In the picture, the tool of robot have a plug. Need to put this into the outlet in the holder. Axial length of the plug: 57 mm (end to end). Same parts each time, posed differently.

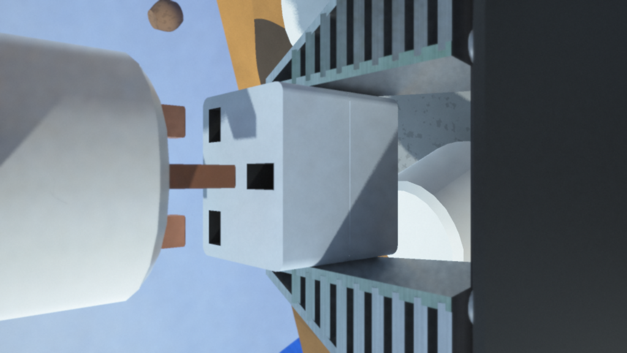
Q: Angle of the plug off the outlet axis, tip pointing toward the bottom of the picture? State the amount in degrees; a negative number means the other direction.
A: 0
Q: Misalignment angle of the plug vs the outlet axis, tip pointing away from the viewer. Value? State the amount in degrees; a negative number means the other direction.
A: 0
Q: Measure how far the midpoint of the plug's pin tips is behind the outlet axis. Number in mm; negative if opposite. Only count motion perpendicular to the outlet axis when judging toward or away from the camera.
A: 0.0
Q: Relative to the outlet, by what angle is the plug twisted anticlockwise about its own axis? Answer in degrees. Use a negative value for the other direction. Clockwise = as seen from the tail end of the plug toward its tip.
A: 0
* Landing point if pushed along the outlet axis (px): (238, 176)
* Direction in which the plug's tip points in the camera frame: [0.76, 0.00, 0.65]
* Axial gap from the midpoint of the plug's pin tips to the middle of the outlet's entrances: 7.5 mm

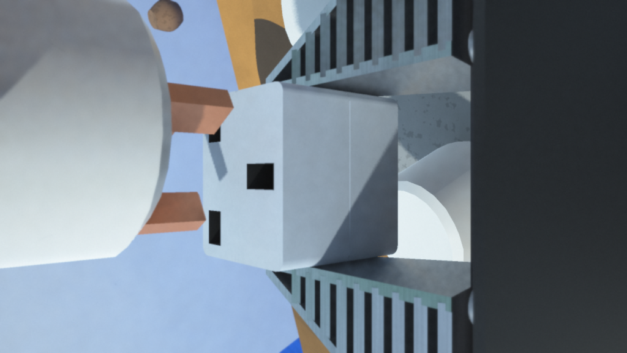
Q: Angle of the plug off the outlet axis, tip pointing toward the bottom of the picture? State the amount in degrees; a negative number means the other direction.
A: 0
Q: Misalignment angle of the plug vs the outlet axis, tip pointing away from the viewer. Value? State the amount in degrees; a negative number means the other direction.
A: 0
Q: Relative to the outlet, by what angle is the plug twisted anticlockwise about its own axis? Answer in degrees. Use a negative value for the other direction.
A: 31
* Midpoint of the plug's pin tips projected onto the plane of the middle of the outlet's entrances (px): (238, 138)
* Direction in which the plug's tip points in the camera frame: [0.76, 0.00, 0.65]
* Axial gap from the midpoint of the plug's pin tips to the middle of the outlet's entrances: 7.5 mm

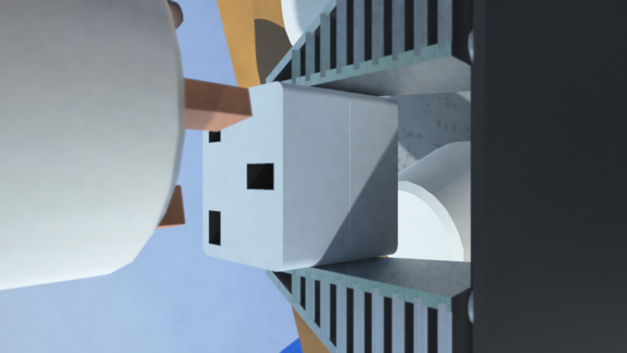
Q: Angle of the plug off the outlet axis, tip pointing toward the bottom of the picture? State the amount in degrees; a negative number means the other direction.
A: 0
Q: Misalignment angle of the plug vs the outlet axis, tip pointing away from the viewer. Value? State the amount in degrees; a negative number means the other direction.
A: 7
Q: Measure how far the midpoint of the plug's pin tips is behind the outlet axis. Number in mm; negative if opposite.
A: -16.9
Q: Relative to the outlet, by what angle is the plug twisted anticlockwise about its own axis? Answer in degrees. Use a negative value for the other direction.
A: 12
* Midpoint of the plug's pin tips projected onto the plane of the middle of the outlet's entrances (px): (292, 131)
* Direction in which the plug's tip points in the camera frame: [0.68, 0.00, 0.74]
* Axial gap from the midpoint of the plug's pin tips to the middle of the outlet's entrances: 17.1 mm

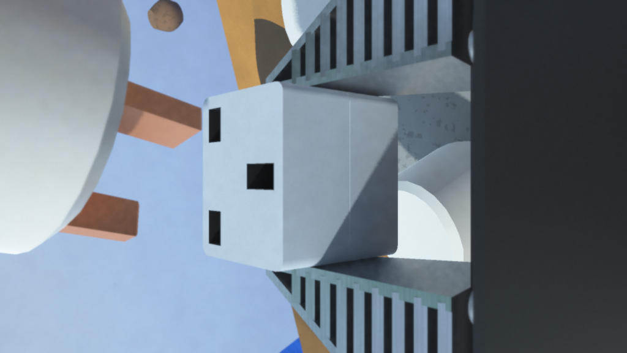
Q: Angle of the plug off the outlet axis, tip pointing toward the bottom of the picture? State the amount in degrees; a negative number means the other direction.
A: 13
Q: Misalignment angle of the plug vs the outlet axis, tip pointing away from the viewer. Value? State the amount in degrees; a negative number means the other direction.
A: 3
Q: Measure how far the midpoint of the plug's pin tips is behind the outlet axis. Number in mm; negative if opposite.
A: -4.7
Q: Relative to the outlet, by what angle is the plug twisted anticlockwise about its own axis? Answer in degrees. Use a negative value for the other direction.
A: 19
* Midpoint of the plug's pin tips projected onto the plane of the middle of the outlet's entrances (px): (252, 149)
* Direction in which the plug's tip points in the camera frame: [0.71, 0.23, 0.67]
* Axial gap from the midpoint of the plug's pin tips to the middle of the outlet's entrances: 17.8 mm

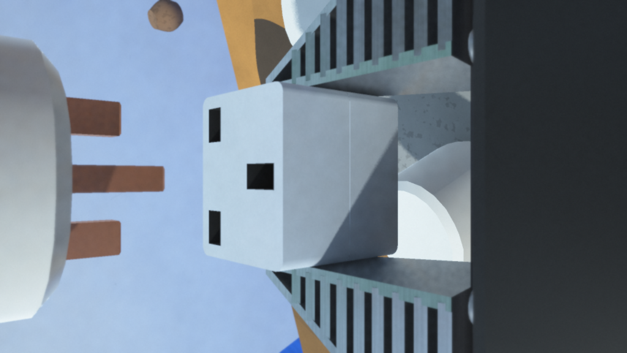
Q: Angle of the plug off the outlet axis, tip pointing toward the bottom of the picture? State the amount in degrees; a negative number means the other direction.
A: 0
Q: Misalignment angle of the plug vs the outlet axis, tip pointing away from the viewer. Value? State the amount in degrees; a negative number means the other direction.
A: 0
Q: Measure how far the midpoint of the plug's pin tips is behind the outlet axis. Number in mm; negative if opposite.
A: 0.0
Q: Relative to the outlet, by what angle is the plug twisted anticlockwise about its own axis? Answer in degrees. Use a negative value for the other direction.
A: 0
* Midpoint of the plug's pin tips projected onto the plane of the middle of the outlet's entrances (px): (238, 178)
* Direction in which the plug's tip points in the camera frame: [0.76, 0.00, 0.64]
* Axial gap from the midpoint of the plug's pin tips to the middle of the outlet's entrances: 20.7 mm

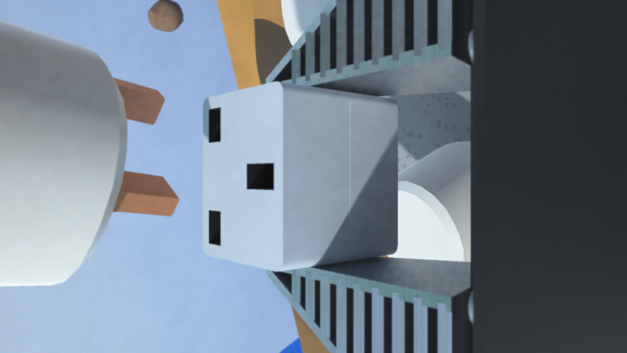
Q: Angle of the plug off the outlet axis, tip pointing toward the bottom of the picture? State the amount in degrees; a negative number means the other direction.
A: 8
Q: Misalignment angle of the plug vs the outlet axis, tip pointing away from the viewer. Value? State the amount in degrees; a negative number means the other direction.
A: 6
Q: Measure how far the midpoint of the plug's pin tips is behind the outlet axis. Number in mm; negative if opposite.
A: 12.1
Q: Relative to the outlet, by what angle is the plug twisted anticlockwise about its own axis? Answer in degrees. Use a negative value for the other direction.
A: -31
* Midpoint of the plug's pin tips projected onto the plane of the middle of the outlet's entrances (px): (208, 176)
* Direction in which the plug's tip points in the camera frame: [0.69, 0.13, 0.72]
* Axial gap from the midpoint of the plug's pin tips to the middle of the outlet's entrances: 12.3 mm

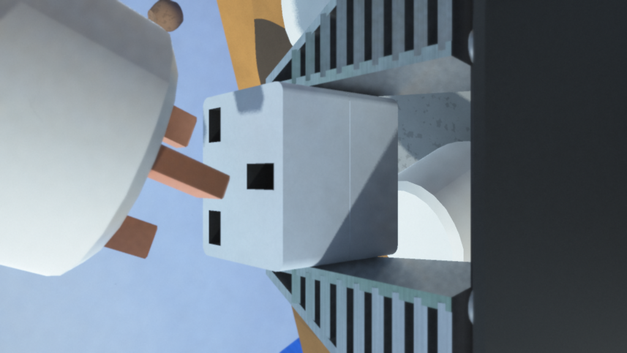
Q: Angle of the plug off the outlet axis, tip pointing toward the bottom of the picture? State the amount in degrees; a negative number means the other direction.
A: 22
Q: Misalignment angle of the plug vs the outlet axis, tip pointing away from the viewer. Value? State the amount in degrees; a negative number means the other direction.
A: 1
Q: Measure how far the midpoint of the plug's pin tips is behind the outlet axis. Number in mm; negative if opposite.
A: -5.3
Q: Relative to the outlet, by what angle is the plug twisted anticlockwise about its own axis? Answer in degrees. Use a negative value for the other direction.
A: 0
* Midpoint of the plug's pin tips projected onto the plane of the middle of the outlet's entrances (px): (253, 186)
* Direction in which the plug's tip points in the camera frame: [0.70, 0.37, 0.61]
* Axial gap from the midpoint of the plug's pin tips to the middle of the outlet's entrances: 12.7 mm
